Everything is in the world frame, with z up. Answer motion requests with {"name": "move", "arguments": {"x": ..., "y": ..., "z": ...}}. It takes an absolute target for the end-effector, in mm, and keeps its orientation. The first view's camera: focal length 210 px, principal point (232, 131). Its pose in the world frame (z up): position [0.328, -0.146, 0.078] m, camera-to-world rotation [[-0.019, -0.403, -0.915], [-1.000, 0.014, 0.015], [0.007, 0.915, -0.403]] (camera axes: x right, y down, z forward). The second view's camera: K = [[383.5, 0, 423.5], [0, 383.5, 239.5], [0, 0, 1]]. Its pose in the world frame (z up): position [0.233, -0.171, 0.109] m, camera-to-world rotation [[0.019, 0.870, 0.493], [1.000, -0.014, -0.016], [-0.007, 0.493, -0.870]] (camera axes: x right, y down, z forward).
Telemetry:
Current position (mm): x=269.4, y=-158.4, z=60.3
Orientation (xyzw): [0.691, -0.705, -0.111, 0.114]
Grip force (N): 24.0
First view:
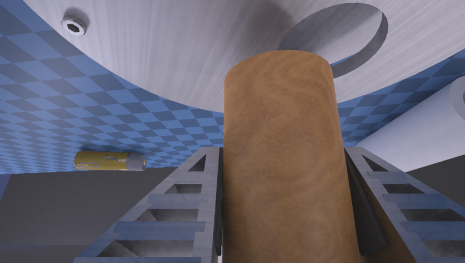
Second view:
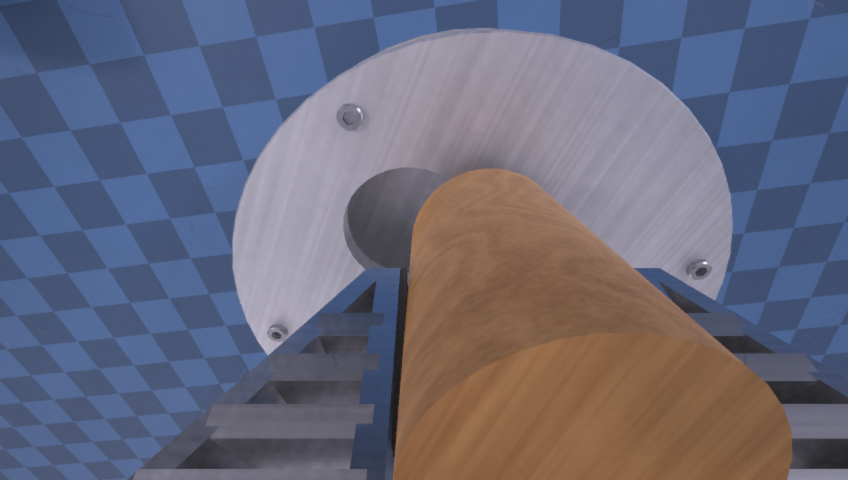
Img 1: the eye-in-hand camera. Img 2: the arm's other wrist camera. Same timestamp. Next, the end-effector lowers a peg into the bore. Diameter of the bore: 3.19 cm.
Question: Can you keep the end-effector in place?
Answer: {"name": "move", "arguments": {"x": 269.4, "y": -158.4, "z": 60.3}}
